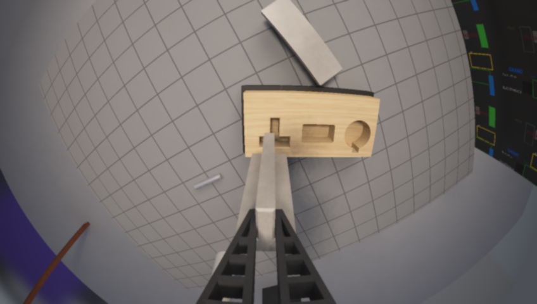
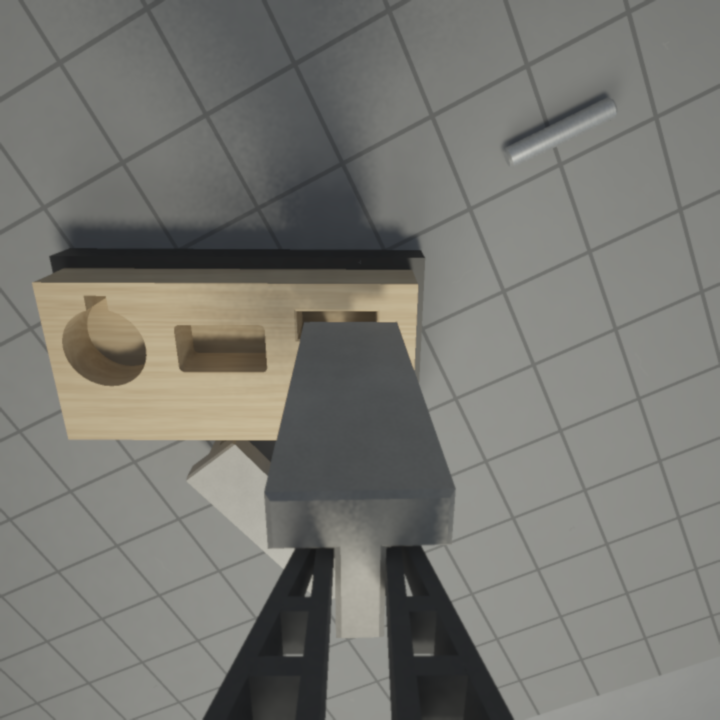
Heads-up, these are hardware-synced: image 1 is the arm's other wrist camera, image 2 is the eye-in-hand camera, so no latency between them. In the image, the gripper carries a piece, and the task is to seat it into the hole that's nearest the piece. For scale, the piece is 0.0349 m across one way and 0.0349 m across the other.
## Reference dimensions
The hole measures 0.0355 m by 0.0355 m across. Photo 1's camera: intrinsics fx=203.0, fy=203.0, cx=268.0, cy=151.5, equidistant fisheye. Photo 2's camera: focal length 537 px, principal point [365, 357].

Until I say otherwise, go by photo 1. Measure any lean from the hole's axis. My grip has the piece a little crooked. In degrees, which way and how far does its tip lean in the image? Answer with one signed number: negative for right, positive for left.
-2°
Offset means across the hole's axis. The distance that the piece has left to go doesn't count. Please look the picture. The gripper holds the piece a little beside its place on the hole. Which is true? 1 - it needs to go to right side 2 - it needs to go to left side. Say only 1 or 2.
1
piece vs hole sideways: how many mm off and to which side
7.3 mm, left
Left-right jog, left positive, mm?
-7.3 mm
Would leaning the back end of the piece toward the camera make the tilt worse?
No
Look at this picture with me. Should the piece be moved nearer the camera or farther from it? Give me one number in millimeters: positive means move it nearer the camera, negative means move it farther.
+5.9 mm
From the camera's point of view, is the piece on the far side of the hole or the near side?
The far side
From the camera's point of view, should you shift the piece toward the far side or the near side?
The near side
